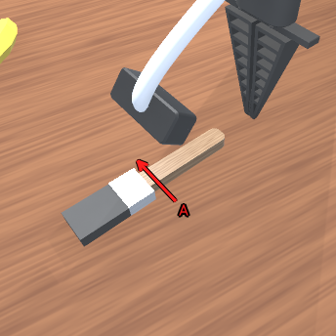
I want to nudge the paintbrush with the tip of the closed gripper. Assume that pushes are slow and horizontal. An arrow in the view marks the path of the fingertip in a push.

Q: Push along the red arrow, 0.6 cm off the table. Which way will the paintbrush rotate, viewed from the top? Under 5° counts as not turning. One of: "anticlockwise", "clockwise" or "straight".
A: anticlockwise
